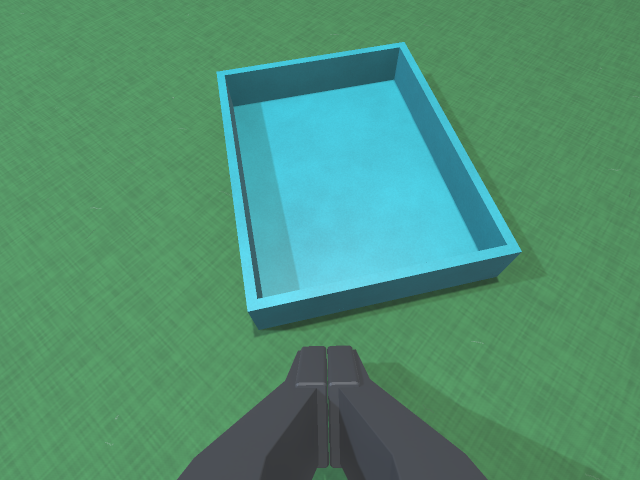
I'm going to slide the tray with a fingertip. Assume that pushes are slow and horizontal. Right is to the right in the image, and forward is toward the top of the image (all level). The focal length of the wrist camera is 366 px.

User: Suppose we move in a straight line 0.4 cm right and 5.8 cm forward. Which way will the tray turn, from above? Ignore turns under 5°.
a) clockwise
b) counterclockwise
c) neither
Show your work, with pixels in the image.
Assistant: The push goes from [327, 379] to [336, 233].
In the image, it goes mostly up.
The center of mass is at [342, 170]. Projected to the push's height, it's at [343, 156].
The push's line passes through the center of mass.
Pushing up, through the center of mass, slides it with almost no turn.
Answer: c

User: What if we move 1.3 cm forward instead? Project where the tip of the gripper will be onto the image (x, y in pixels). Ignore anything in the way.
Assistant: [327, 340]

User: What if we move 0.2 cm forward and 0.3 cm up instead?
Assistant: [327, 370]

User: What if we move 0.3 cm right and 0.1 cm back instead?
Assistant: [337, 383]
